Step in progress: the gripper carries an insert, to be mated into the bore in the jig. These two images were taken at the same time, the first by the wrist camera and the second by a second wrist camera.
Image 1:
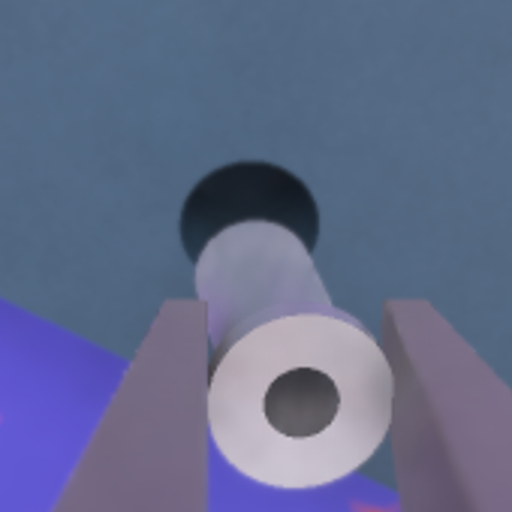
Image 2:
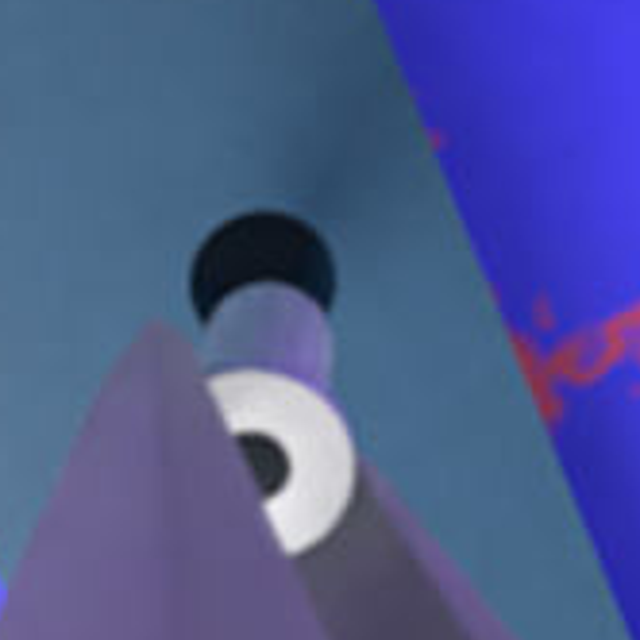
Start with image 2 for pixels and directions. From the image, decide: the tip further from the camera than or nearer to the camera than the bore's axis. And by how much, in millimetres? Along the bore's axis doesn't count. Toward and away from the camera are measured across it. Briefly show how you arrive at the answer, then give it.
Image 2: tip at [268, 343], bore at [263, 283]
Image 1: tip at [253, 277], bore at [249, 226]
Let g be the gap along the axis, d the offset away from image 2's camera, and s the offset to the right in image 2
s ≈ -0.6 mm
In image 2 it looks 3.6 mm out along the axis: 0.27 g + 0.96 d + 0.01 s = 3.6
In image 1 it looks 3.3 mm out along the axis: 0.41 g - 0.66 d + 0.63 s = 3.3
Solving: g = 10.3 mm, d = 0.8 mm
Answer: Further, 0.8 mm
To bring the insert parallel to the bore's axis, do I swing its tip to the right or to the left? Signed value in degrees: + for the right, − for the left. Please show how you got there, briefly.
Tip at [268, 343]
10 mm back along its center line: [260, 401]
If it were straight, that would be at [281, 397]
The difference has a component of 21.6 px to the left
At about 18.03 px/mm, that's 21.6 / 18.03 = 1.2 mm
Its rear end leans asin(1.2 / 10) = 7° that way, so its tip points to the right
Answer: -7
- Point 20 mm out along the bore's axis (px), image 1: [266, 362]
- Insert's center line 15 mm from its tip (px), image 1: [288, 369]
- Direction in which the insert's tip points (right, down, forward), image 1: [-0.11, -0.37, 0.92]
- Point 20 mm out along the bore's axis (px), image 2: [288, 379]
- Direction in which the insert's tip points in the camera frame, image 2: [0.10, -0.36, 0.93]
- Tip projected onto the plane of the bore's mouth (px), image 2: [257, 297]
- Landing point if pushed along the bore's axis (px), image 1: [246, 212]
